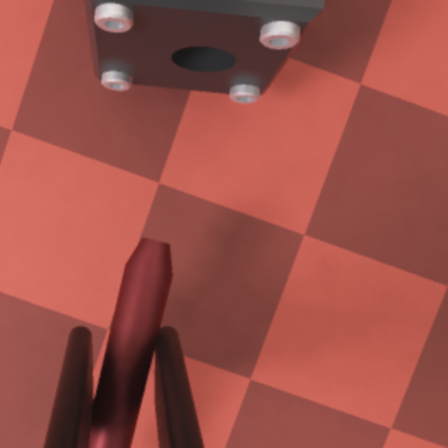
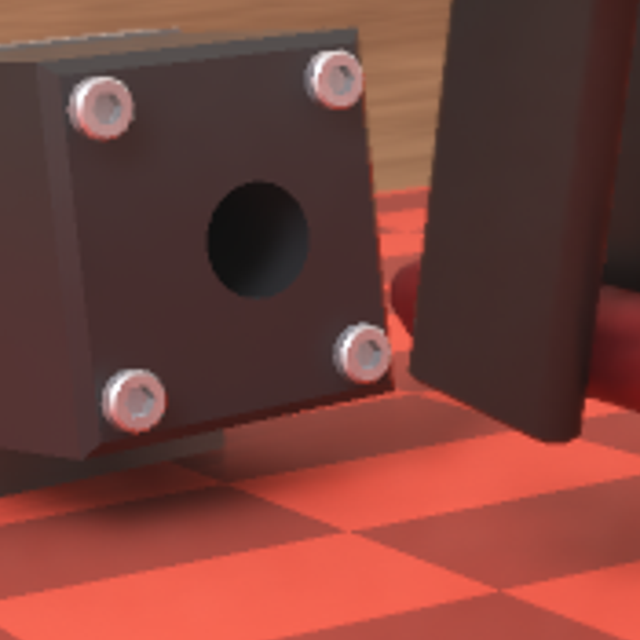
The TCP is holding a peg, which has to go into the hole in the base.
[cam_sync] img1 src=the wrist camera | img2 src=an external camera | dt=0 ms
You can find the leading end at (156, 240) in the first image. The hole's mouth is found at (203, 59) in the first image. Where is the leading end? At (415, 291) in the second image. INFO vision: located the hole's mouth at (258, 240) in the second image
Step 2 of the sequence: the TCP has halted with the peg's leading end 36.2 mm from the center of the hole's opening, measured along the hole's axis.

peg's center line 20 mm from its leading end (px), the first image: (134, 332)
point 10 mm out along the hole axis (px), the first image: (197, 111)
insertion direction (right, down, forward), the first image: [0.10, -0.99, -0.09]
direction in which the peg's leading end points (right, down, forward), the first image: [0.23, -0.96, -0.16]
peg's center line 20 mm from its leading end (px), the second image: (518, 319)
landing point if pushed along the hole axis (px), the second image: (217, 277)
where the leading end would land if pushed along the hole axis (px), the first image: (174, 63)
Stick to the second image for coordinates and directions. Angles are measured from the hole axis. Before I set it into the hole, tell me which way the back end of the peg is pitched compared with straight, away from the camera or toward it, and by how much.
Toward the camera by 6°
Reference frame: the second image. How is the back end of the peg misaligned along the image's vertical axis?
Tilted down
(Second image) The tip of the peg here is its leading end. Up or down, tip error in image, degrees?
Up 6°
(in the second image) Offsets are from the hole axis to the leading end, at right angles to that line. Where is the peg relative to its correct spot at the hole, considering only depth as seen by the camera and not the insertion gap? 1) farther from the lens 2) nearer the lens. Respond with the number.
2
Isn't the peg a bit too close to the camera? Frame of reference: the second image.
Yes
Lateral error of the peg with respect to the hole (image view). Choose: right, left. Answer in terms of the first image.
Left
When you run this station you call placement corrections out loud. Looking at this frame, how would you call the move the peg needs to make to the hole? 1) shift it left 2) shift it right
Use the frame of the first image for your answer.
2
